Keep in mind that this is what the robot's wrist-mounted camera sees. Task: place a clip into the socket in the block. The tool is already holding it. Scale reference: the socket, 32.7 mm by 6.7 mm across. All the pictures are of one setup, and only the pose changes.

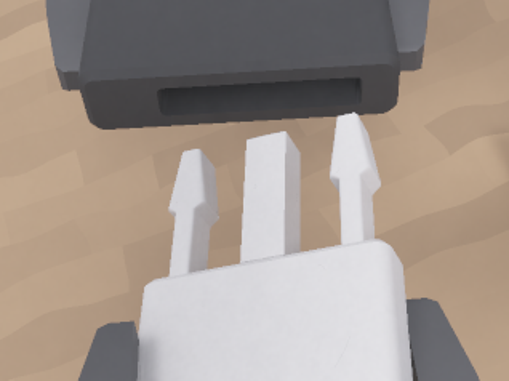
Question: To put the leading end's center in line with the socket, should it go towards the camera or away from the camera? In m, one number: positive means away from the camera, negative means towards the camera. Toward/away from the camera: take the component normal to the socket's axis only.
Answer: -0.0019
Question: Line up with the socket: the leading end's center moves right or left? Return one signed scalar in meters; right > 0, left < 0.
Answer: -0.0018
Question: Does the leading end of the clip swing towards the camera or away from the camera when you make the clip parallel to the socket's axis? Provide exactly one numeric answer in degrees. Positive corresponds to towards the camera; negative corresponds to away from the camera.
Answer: -2.3
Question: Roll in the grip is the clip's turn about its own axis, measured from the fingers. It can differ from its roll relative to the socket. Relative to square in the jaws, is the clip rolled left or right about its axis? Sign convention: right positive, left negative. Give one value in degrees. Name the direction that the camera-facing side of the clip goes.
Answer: -20.8
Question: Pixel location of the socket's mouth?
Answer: (260, 96)
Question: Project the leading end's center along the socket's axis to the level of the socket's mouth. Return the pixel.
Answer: (271, 104)
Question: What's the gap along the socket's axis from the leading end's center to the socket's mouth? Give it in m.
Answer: 0.0080 m

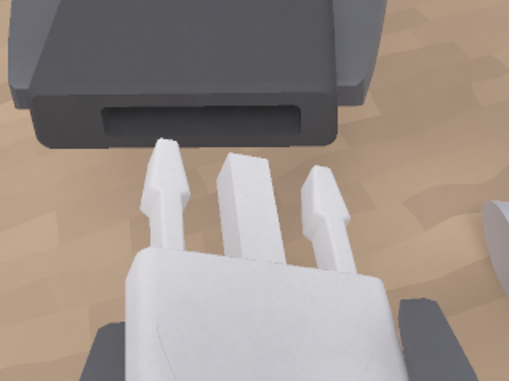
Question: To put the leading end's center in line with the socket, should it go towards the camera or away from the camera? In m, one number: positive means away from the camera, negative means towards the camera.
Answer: -0.0014
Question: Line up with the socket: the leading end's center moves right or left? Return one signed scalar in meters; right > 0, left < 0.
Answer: -0.0072
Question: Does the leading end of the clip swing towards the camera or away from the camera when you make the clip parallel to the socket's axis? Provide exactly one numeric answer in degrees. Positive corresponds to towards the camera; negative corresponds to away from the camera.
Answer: 1.3
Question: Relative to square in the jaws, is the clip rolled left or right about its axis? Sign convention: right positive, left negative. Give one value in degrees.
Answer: 22.8
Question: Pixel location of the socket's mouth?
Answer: (201, 121)
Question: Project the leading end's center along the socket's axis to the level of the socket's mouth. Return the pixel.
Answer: (243, 131)
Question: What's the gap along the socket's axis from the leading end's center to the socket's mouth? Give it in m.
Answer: 0.0082 m

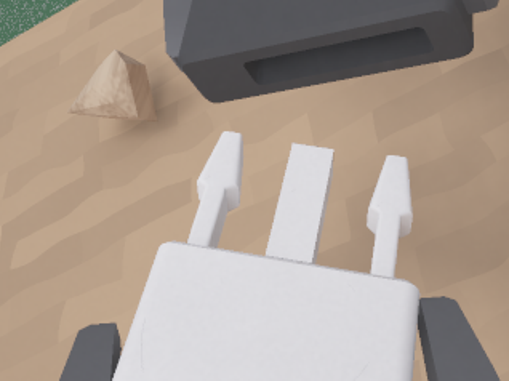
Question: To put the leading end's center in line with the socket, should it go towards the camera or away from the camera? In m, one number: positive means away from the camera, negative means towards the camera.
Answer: -0.0018
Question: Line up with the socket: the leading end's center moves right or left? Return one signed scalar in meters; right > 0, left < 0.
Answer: 0.0020
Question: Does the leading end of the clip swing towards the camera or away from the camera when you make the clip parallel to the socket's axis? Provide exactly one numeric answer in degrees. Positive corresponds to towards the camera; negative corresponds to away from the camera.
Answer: 6.9
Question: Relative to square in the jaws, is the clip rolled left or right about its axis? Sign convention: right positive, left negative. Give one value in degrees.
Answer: 1.2
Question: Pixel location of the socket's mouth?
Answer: (335, 57)
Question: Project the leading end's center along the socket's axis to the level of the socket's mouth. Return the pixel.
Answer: (323, 63)
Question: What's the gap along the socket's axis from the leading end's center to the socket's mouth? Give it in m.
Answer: 0.0189 m

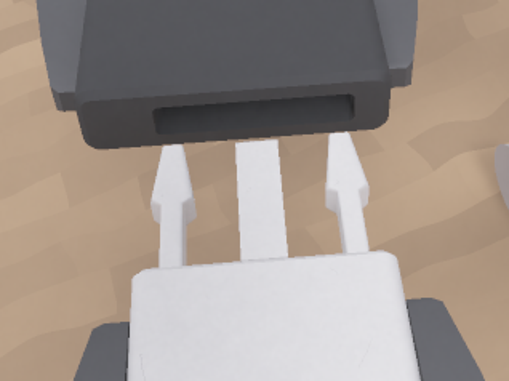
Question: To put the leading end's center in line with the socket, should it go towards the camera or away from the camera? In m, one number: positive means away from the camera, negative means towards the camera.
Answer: 0.0000
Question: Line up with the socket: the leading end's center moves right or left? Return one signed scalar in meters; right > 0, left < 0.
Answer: 0.0000
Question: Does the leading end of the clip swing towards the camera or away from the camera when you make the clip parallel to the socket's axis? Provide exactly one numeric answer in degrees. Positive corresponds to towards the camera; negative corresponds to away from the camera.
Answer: 0.0
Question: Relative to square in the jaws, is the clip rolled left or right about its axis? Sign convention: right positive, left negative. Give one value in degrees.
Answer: 0.0
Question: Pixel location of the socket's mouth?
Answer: (254, 114)
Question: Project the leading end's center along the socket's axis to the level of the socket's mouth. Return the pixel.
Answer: (254, 114)
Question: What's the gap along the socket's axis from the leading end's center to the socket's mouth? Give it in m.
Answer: 0.0076 m

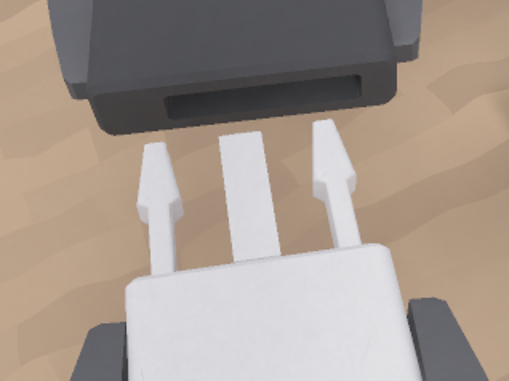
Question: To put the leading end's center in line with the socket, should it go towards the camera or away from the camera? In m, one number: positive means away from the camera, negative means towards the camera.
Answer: 0.0036
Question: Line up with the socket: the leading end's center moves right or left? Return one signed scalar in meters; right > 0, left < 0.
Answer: 0.0042
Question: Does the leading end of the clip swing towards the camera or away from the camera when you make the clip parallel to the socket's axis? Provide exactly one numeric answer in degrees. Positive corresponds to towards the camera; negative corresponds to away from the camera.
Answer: 0.2
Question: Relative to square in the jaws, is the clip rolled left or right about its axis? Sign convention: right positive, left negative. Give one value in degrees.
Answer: 0.0
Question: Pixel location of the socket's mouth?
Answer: (263, 97)
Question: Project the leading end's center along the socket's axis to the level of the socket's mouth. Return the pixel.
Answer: (236, 86)
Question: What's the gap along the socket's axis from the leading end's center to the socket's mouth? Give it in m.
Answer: 0.0109 m

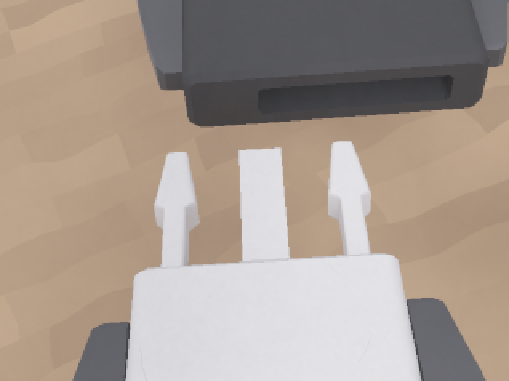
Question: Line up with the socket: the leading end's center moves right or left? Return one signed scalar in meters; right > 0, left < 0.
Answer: 0.0166
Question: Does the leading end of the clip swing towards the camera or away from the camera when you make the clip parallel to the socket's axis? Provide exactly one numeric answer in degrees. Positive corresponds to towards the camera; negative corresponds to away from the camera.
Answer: 7.9
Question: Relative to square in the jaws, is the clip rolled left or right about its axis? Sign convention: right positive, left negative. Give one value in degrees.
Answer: 0.1
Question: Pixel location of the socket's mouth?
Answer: (355, 94)
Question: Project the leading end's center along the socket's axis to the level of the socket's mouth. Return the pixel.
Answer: (256, 100)
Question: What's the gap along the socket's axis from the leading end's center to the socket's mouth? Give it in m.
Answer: 0.0120 m

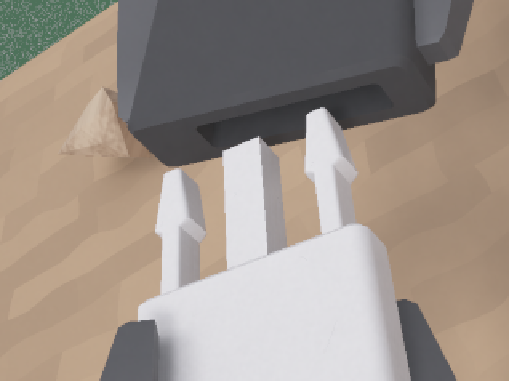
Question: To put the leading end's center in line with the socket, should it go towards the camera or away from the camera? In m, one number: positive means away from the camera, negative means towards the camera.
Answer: -0.0025
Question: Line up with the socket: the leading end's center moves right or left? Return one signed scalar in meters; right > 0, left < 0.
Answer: 0.0057
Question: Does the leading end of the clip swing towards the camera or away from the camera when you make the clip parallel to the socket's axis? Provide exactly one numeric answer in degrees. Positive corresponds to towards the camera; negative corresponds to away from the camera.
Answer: 6.4
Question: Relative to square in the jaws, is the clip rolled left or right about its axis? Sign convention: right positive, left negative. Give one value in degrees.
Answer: -27.6
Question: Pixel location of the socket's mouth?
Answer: (291, 117)
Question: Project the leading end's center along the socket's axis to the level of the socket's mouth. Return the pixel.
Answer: (254, 122)
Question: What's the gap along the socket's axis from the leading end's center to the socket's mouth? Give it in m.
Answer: 0.0056 m

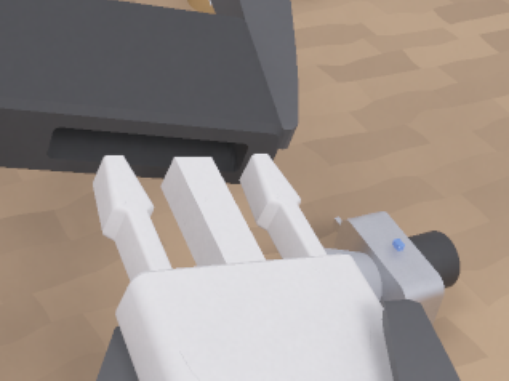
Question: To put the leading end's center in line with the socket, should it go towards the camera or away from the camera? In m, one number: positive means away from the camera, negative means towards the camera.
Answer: 0.0033
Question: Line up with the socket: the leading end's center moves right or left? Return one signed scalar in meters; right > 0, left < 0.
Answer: -0.0047
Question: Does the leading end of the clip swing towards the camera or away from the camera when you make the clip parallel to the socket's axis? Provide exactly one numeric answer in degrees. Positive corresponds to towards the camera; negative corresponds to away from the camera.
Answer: -5.2
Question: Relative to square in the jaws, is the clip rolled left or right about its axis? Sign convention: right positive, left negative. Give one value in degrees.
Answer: 27.9
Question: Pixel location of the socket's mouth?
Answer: (150, 150)
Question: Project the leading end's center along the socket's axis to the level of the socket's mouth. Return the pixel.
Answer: (176, 130)
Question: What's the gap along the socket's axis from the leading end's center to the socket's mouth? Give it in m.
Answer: 0.0088 m
